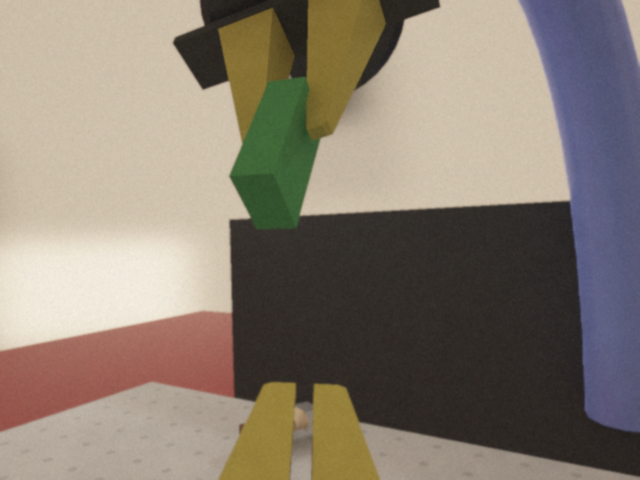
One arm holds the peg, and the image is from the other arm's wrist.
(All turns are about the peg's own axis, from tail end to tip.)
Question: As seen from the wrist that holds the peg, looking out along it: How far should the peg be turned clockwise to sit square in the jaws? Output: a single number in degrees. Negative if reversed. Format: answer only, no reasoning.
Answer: 7.3

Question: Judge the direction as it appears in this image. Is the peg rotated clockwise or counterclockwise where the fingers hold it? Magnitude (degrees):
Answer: clockwise, 7.3°

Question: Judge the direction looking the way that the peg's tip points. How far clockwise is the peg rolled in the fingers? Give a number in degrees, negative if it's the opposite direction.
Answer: -7.3
